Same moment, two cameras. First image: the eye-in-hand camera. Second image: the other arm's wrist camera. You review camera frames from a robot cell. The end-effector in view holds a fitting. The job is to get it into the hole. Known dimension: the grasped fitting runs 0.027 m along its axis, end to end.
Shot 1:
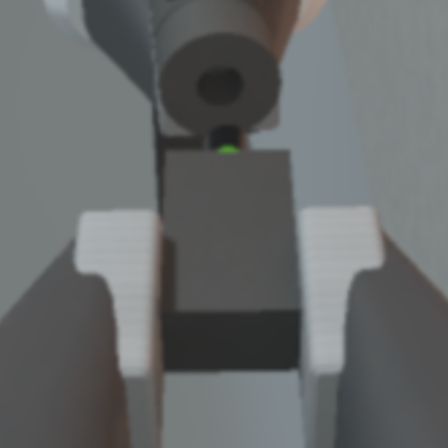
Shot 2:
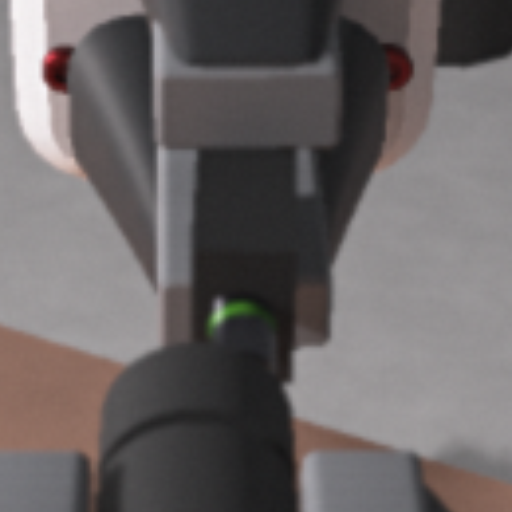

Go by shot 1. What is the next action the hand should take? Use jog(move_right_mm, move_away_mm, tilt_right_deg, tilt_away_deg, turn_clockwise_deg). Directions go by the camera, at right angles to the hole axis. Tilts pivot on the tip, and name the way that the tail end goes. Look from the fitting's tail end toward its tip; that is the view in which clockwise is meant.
jog(0.2, -2.9, 5, -1, 0)
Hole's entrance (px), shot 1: (220, 86)
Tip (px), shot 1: (227, 141)
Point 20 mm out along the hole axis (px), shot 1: (241, 209)
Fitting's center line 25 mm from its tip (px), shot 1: (230, 323)
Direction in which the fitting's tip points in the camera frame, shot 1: [-0.01, -0.58, 0.82]
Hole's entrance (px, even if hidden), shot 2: (196, 422)
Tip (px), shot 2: (241, 375)
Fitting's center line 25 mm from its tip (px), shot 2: (246, 164)
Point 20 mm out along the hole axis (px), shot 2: (196, 258)
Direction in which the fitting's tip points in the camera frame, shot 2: [-0.04, 0.60, -0.80]
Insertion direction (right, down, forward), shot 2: [0.00, 0.53, -0.85]
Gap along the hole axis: 5.5 mm
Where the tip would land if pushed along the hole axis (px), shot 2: (242, 424)
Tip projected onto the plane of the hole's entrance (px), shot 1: (222, 110)
